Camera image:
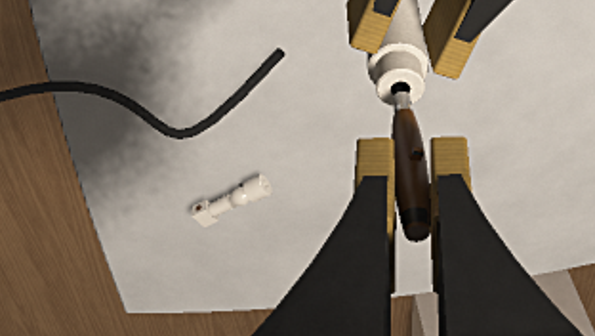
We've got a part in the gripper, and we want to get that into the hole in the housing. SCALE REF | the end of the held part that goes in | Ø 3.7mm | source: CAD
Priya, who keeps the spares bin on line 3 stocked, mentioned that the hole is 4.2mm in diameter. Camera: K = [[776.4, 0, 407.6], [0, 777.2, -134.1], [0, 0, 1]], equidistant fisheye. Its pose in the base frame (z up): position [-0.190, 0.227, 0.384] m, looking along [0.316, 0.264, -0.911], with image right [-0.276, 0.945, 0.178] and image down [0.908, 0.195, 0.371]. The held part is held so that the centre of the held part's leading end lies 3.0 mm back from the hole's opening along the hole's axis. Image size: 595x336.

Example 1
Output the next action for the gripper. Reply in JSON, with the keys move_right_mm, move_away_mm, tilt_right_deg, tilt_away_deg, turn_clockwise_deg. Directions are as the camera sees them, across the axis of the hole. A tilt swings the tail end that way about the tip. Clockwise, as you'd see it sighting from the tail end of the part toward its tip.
{"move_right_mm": -0.1, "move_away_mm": 0.0, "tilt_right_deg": 0, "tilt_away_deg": 0, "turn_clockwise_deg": 0}

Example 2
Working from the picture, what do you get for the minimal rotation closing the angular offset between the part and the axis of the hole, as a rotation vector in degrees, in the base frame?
[0, 0, 0]

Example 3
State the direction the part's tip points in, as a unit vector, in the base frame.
[-0.02, 0.10, -0.99]

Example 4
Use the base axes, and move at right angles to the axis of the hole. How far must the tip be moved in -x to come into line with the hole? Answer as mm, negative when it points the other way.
-0.1

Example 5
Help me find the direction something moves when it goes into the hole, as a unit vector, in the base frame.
[-0.02, 0.10, -0.99]

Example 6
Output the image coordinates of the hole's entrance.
[400, 89]

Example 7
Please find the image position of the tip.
[401, 97]

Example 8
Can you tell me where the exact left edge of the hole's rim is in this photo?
[390, 90]

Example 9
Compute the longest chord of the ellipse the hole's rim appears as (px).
20 px

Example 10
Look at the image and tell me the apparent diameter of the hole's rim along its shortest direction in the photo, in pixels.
16 px

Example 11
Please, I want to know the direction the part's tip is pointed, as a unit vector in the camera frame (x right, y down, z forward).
[-0.07, -0.37, 0.93]

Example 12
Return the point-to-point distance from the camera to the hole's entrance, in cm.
16.3 cm

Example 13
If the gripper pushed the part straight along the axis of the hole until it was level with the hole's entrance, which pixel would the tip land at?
[400, 89]
